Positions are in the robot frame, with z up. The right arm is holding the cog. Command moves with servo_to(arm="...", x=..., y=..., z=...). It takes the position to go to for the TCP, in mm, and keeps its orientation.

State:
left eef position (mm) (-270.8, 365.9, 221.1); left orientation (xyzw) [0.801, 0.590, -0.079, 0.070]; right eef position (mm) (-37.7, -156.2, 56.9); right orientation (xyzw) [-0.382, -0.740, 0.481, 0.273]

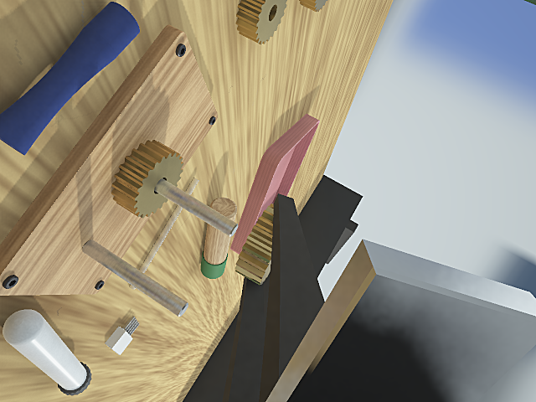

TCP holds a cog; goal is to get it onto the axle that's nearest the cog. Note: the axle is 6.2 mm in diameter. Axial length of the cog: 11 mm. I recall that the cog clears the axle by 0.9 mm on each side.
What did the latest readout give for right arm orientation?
[-0.382, -0.740, 0.481, 0.273]
